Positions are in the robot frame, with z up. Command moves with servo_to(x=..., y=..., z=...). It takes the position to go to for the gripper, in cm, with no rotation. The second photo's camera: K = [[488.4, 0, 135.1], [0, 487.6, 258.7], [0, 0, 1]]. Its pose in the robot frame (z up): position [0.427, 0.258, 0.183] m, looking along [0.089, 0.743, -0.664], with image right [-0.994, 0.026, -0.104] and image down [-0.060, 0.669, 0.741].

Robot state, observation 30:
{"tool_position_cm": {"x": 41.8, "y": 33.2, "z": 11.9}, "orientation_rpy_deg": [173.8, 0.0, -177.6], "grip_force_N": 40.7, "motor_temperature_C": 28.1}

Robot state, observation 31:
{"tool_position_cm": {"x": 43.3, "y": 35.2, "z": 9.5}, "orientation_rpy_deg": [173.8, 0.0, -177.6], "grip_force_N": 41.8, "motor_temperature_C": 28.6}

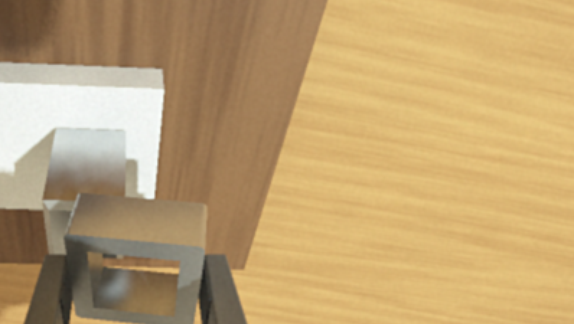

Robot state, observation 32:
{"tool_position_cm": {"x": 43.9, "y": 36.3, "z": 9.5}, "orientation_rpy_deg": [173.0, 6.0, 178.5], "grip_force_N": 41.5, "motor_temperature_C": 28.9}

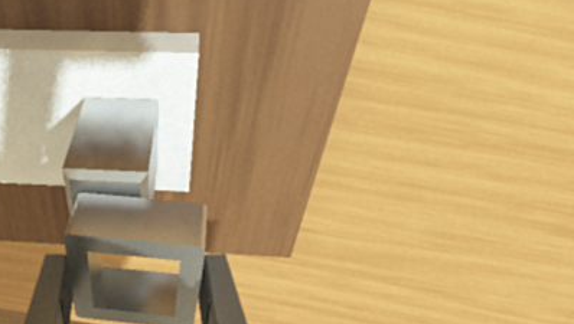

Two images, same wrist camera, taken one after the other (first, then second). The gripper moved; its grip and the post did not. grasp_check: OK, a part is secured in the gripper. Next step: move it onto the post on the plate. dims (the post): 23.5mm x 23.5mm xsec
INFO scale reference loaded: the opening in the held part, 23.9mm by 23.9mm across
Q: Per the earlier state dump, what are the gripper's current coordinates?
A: {"x": 43.9, "y": 36.3, "z": 9.5}
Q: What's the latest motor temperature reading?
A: 28.9 C
